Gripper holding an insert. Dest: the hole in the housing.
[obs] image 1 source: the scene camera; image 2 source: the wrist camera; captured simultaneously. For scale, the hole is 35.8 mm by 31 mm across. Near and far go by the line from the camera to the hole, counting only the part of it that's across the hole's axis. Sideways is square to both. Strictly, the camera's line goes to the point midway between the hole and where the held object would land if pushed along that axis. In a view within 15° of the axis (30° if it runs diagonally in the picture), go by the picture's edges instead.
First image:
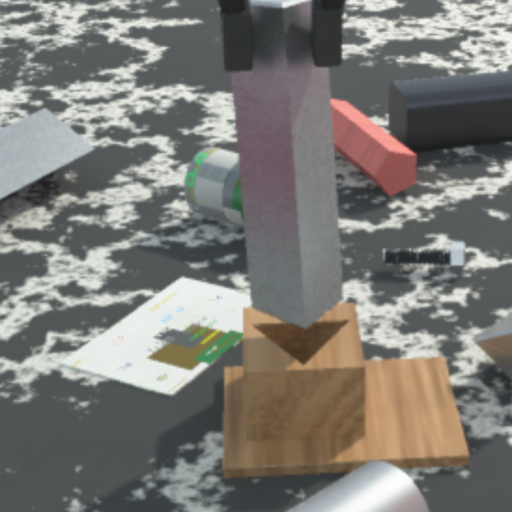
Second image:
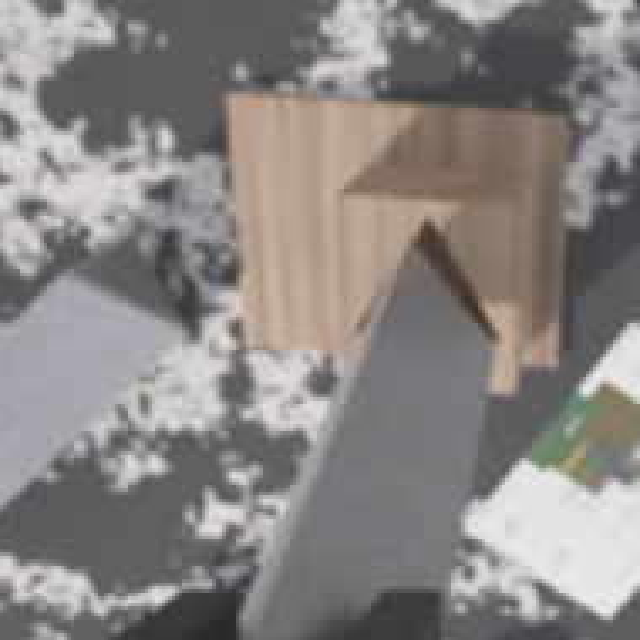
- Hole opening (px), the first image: [301, 335]
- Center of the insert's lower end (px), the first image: [300, 314]
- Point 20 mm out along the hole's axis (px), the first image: [299, 287]
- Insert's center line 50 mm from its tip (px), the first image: [290, 179]
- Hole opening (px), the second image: [428, 297]
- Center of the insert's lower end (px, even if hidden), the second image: [420, 311]
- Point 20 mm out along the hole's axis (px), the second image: [410, 330]
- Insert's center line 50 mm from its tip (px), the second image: [373, 453]
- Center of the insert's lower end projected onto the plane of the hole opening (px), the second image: [428, 297]
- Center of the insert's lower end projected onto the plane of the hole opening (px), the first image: [301, 335]

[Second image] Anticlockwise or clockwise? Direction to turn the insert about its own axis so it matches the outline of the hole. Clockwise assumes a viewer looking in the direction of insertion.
Clockwise

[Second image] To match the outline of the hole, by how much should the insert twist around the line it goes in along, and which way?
Clockwise, 4°.

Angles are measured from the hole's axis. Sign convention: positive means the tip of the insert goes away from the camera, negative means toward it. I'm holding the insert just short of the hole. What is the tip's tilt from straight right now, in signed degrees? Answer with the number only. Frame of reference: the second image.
-8

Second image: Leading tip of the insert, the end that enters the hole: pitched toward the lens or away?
Toward the lens

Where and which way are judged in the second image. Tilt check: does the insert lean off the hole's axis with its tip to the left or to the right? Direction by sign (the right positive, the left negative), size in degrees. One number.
-6

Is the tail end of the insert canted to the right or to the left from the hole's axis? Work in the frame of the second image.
Right
